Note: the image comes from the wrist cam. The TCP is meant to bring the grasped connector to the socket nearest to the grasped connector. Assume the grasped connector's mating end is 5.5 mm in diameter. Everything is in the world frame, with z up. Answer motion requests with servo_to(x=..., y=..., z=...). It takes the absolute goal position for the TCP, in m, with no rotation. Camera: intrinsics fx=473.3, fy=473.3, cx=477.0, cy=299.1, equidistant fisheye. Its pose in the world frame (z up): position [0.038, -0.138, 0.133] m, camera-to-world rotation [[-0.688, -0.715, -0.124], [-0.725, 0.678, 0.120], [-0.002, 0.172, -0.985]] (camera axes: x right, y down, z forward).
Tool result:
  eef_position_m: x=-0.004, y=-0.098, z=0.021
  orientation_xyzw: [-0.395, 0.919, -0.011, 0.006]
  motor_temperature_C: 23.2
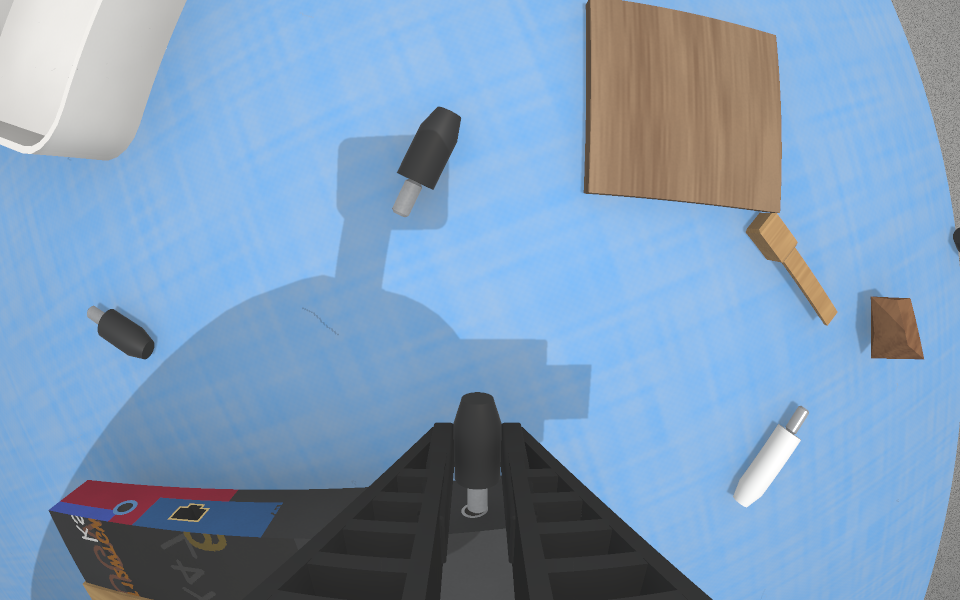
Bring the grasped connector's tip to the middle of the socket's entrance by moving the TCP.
servo_to(x=-0.004, y=-0.097, z=0.021)

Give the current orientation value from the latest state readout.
[-0.395, 0.919, -0.011, 0.006]
